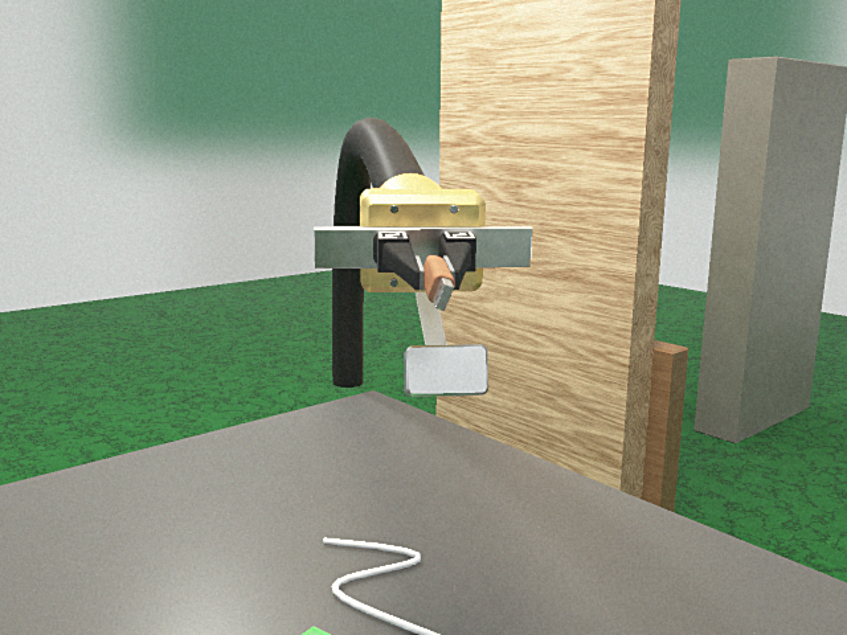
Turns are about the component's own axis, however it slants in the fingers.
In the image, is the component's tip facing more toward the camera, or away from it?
Toward
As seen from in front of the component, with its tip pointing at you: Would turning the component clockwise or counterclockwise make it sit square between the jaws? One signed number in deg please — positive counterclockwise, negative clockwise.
20
